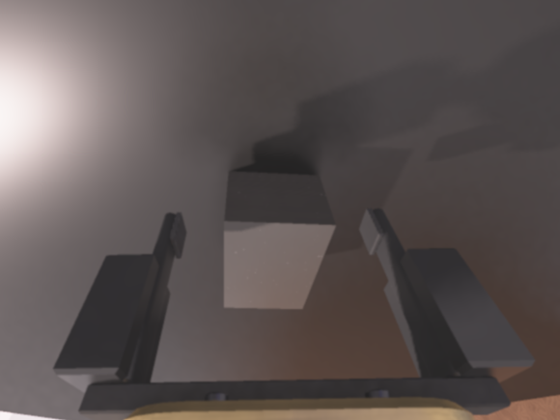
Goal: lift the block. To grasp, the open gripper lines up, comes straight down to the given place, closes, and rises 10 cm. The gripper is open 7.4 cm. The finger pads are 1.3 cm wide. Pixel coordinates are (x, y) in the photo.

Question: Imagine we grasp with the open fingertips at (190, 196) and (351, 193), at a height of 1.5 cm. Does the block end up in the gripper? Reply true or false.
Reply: true
